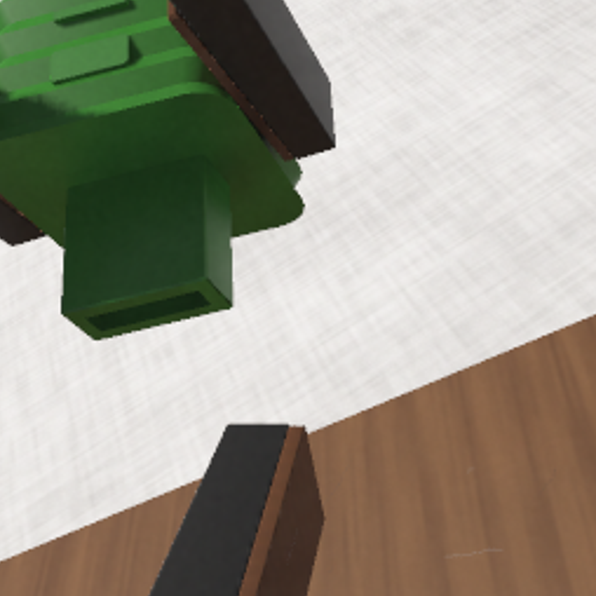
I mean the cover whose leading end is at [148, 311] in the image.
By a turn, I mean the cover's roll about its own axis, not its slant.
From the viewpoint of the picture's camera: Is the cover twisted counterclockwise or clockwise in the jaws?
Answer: clockwise

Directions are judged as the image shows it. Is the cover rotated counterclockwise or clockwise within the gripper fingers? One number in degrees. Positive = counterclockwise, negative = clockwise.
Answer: -4

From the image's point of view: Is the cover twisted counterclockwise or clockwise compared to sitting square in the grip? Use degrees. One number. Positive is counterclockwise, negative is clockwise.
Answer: -4
